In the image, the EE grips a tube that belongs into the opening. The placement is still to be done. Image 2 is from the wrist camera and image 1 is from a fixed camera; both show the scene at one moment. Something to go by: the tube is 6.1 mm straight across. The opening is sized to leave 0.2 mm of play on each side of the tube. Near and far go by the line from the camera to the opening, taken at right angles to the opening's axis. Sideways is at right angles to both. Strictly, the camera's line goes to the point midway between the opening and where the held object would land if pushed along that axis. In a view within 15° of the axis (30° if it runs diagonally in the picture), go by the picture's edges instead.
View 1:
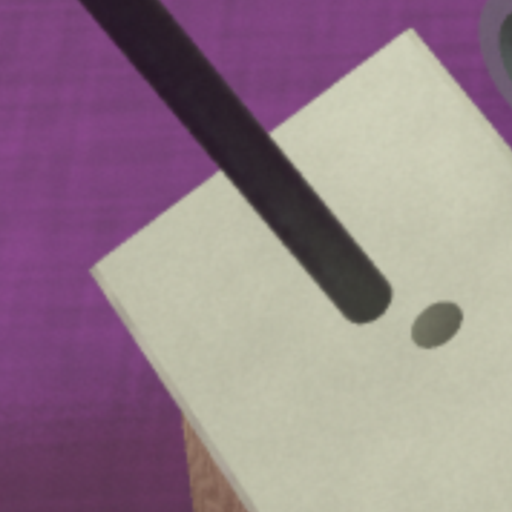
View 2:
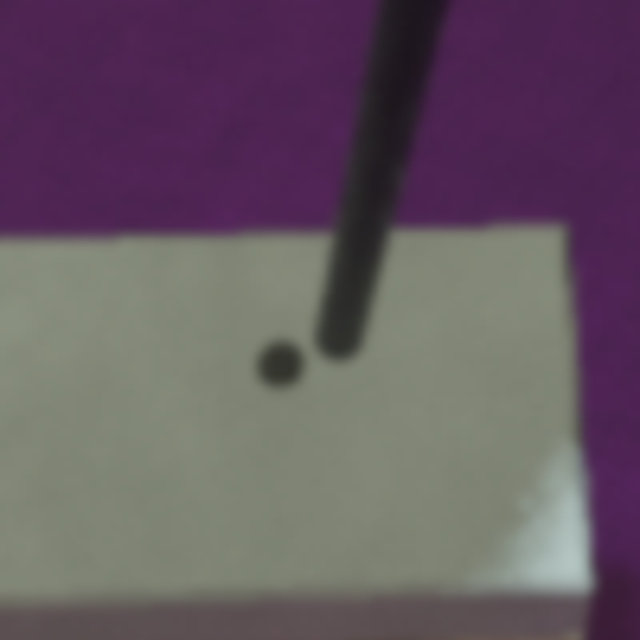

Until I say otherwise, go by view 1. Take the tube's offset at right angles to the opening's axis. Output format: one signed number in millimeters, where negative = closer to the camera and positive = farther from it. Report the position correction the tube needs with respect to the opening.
8.7
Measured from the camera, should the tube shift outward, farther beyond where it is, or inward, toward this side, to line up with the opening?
Outward
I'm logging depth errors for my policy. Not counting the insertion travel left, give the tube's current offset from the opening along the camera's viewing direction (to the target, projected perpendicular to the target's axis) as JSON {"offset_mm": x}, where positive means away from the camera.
{"offset_mm": -8.7}
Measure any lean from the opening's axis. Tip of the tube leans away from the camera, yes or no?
Yes
